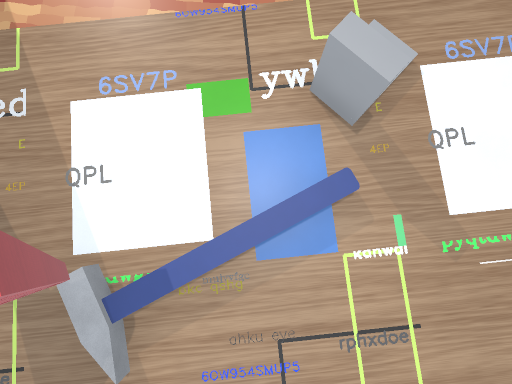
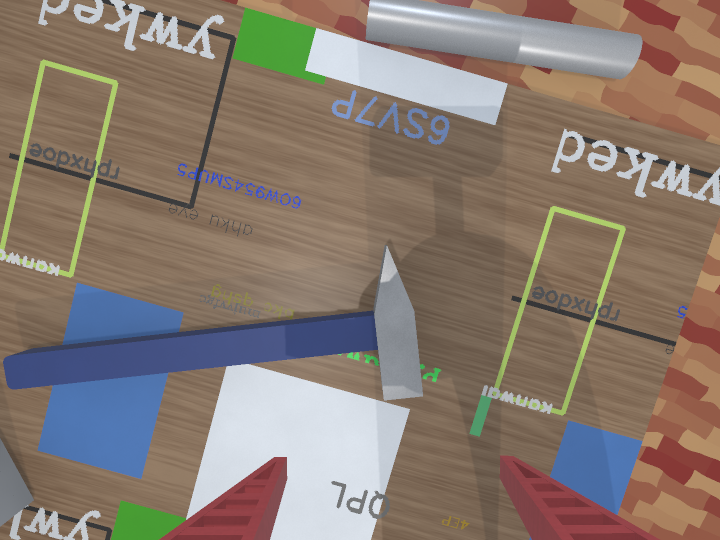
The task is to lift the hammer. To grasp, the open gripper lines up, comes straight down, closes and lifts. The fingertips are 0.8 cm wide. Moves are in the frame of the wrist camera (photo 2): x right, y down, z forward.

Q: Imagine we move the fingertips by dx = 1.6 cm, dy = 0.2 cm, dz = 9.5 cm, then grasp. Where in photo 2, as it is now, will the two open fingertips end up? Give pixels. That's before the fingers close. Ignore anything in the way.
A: (343, 392) and (471, 391)

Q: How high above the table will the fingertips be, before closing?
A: 1.2 cm

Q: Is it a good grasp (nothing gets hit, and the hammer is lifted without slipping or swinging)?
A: Yes
